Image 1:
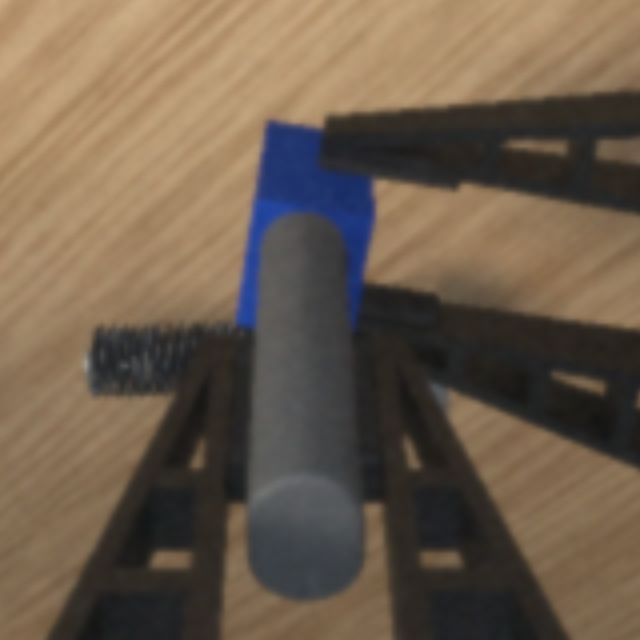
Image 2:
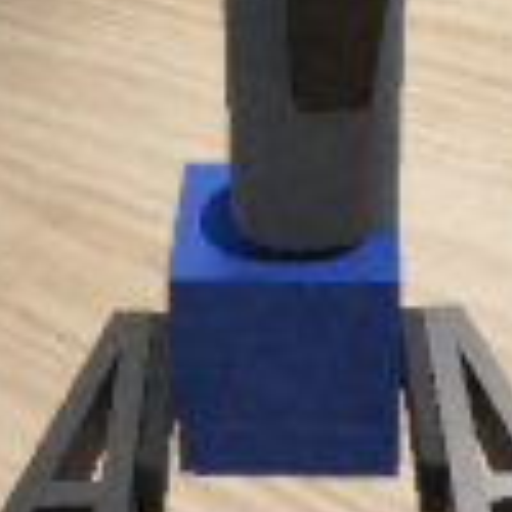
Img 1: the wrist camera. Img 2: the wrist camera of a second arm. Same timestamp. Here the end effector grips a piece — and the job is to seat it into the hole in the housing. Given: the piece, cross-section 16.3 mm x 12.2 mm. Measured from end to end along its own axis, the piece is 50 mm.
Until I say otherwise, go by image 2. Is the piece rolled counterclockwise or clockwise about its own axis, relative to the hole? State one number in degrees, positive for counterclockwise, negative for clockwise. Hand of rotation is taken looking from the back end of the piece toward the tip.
9

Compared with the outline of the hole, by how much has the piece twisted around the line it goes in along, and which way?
Anticlockwise, 9°.

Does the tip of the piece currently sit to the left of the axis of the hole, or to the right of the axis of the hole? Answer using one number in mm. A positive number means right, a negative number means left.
2.7

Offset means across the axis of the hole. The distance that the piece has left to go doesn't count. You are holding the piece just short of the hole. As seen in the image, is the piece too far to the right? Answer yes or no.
Yes

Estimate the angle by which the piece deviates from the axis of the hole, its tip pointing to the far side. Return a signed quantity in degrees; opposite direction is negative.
2

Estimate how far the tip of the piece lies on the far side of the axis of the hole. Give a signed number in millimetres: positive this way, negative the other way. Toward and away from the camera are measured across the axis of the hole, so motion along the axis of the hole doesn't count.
0.4

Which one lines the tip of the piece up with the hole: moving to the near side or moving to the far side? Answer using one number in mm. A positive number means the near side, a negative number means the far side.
0.4

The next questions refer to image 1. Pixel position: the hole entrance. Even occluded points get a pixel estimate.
[303, 272]

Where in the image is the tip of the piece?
[302, 259]

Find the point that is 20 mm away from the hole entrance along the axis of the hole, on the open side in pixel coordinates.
[298, 364]

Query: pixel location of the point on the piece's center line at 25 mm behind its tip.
[304, 376]

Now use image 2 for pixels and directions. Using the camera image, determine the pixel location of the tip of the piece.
[314, 207]

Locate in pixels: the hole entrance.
[286, 217]

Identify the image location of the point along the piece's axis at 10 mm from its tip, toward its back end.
[314, 123]

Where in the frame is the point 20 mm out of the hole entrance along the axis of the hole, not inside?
[281, 39]

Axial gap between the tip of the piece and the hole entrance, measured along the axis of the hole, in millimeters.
0.8 mm

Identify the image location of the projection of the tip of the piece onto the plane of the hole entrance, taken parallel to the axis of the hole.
[314, 214]

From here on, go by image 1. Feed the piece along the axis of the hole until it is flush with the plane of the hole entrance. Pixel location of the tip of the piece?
[303, 256]

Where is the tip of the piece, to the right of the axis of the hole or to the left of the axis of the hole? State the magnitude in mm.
0.3 mm left

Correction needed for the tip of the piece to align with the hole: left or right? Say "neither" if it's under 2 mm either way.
neither
